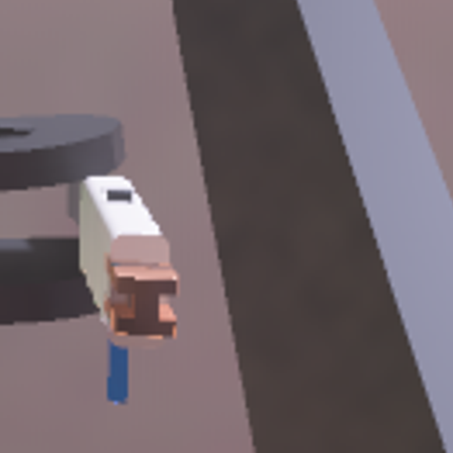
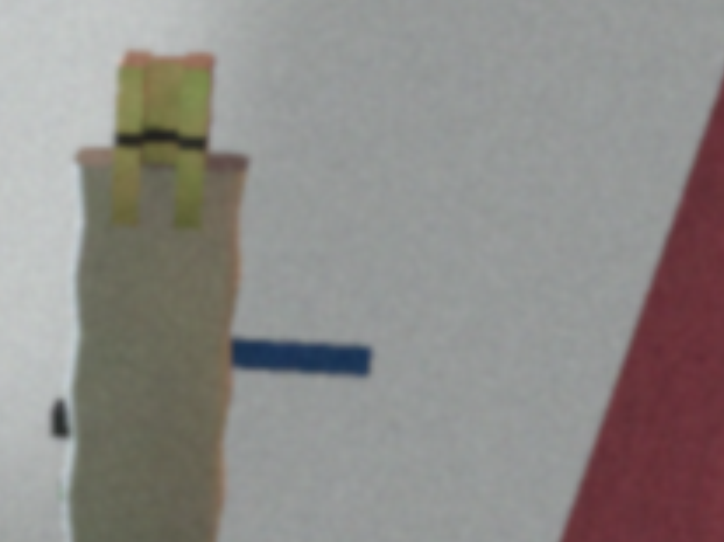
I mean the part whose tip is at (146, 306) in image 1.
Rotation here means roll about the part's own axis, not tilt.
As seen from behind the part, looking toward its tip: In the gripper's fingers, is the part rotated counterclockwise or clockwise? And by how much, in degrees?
9° counterclockwise
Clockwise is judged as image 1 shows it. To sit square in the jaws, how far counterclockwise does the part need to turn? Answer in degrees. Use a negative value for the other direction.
9
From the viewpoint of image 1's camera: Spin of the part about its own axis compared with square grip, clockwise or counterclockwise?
clockwise
